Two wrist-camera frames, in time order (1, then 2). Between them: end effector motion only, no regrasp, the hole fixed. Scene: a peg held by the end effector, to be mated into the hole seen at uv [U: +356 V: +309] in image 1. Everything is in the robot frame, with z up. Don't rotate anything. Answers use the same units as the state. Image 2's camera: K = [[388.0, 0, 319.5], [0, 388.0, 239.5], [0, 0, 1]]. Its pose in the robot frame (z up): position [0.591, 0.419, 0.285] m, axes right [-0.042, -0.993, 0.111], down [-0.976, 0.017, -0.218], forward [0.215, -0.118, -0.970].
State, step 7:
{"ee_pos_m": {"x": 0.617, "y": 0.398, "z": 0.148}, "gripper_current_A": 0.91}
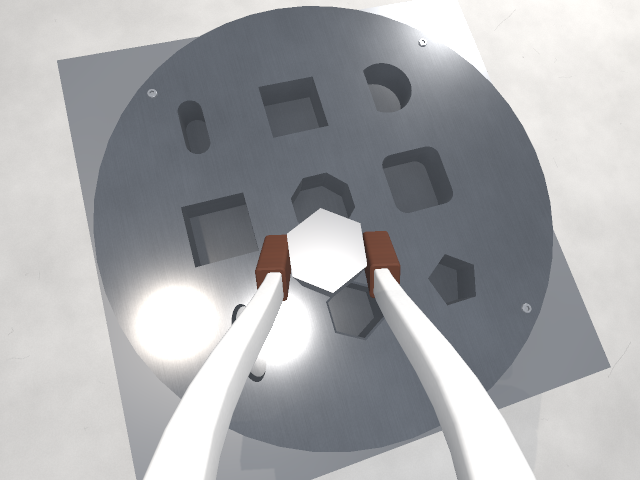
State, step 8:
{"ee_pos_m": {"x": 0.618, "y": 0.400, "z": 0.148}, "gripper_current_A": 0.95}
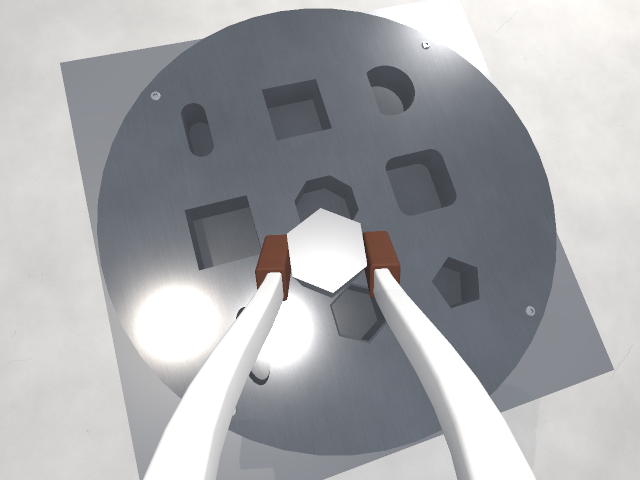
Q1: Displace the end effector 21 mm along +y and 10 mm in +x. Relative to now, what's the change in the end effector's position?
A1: {"x": 0.010, "y": 0.021, "z": 0.000}
